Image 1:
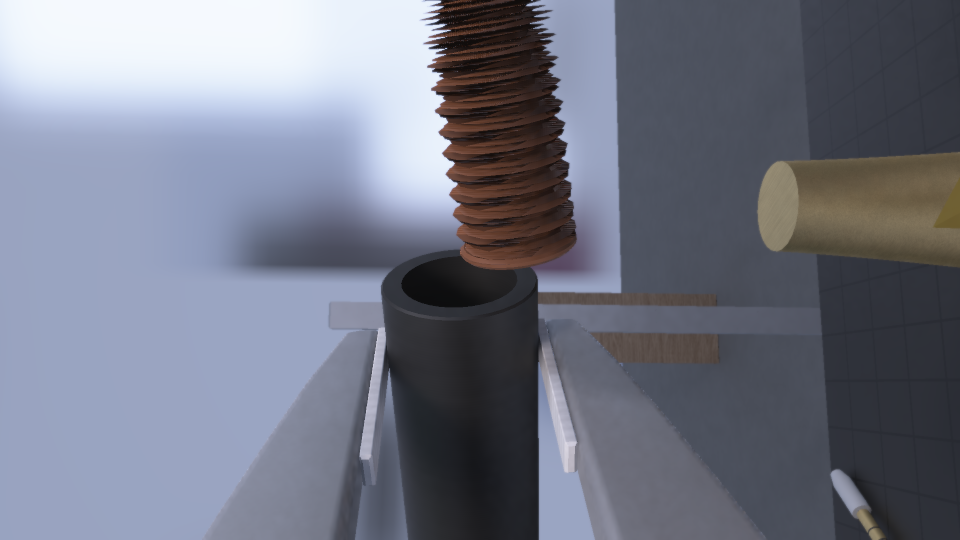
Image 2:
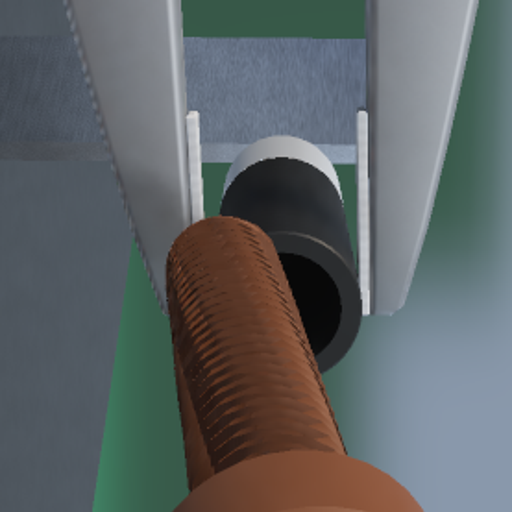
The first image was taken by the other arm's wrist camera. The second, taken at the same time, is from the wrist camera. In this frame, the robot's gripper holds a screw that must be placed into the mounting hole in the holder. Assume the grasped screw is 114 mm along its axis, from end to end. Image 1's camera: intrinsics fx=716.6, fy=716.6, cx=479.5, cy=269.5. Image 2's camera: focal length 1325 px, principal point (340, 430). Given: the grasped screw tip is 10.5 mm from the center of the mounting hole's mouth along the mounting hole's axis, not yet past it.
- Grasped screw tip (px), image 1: (519, 248)
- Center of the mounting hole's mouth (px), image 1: (459, 279)
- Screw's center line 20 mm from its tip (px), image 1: (501, 128)
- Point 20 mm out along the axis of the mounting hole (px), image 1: (453, 176)
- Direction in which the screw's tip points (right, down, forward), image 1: [0.15, 0.92, 0.36]
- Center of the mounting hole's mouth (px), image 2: (282, 310)
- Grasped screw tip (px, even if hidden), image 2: (221, 268)
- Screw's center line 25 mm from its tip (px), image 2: (233, 321)
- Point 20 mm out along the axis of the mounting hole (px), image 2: (283, 344)
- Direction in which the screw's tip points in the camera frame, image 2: [-0.16, -0.44, 0.89]
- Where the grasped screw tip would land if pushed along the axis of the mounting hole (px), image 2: (224, 253)
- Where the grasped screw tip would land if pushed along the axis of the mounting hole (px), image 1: (520, 304)
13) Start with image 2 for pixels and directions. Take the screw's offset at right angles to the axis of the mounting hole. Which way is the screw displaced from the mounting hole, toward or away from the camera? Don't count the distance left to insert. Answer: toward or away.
toward
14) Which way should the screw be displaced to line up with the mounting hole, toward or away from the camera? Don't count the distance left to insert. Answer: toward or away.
away
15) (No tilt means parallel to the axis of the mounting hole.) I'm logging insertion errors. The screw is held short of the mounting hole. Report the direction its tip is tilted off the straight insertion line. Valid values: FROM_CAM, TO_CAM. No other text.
TO_CAM
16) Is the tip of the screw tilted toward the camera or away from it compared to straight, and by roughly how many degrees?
Toward the camera, 3°
